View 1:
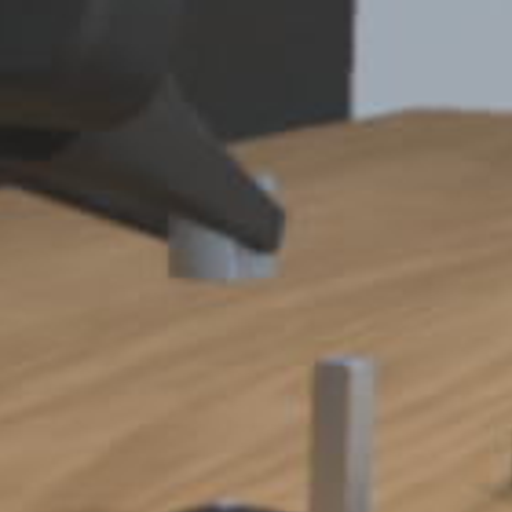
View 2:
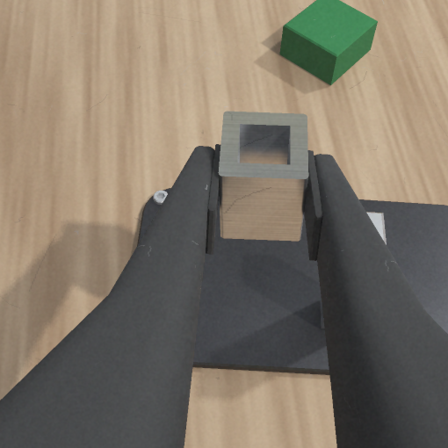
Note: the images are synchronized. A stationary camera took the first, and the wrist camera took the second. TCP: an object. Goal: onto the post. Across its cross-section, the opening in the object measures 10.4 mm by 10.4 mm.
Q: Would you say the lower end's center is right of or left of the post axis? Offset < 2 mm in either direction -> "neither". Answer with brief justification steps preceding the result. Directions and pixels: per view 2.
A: Lower end at (261, 207), post at (366, 225)
Gap along the axis ≈ 16.2 mm
Pushed straight on, it lands at (256, 246)
Its miss has a component of 101.9 px left
Scale that way ≈ 4.09 px/mm
Offset = 101.9 / 4.09 = 24.9 mm
=> Left
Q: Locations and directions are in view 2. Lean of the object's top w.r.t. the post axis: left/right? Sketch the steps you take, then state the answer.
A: Lower end at (261, 207)
20 mm back along its center line: (264, 149)
If it were straight, that would be at (268, 151)
The difference has a component of 4.8 px left
At about 4.92 px/mm, that's 4.8 / 4.92 = 1.0 mm
Its top leans asin(1.0 / 20) = 3° that way, so its lower end points right
=> Left
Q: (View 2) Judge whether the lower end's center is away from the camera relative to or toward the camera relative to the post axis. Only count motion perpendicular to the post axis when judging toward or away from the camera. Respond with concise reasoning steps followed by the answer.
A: View 2: lower end at (261, 207), post at (366, 225)
View 1: lower end at (221, 277), post at (343, 359)
Let g be the gap along the axis, d the offset away from view 2's camera, and s the offset to the right in view 2
s ≈ -24.9 mm
In view 2 it looks -3.8 mm out along the axis: 0.58 g + 0.81 d + 0.1 s = -3.8
In view 1 it looks 17.2 mm out along the axis: 0.98 g + 0.13 d - 0.12 s = 17.2
Solving: g = 16.3 mm, d = -13.3 mm
=> Toward
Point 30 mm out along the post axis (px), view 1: (348, 221)
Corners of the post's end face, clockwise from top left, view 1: (317, 360), (337, 354), (369, 359), (349, 364)
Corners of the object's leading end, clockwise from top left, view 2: (224, 176), (300, 178), (300, 242), (220, 239)
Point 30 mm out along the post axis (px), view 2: (391, 149)
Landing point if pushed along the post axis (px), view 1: (220, 350)
